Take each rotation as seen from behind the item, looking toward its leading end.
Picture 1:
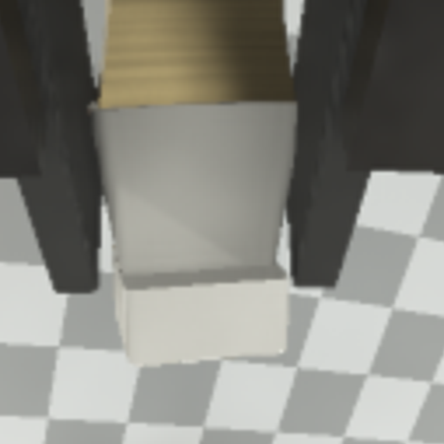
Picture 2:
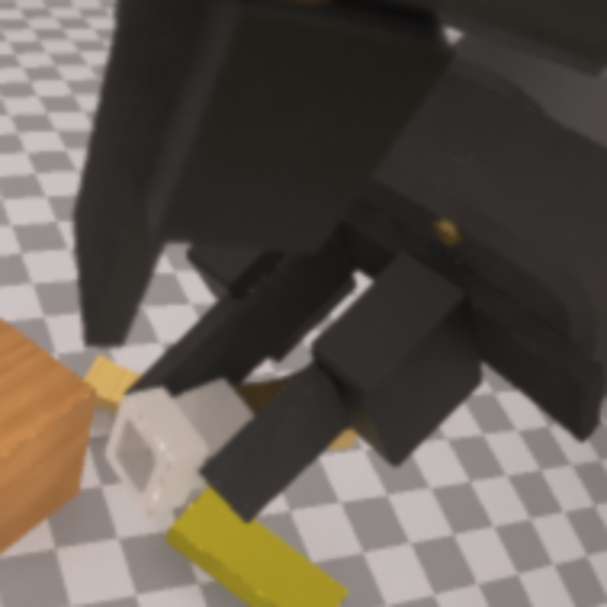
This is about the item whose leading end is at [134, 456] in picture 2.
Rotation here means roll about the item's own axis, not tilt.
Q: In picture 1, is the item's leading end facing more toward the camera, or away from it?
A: away

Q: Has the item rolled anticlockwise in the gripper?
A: yes

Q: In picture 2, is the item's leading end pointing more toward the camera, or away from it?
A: toward
